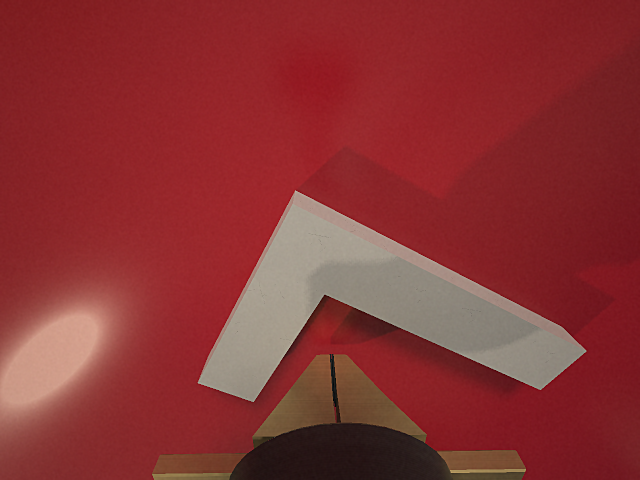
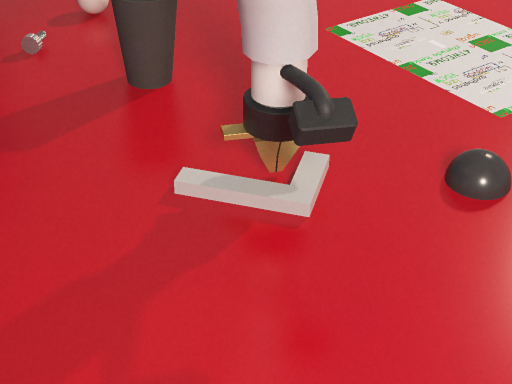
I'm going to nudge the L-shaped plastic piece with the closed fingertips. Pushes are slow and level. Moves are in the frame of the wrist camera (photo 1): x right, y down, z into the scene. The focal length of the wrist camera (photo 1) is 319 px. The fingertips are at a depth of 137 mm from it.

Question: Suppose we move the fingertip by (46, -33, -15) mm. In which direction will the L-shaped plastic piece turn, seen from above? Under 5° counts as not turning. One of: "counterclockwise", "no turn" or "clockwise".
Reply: counterclockwise
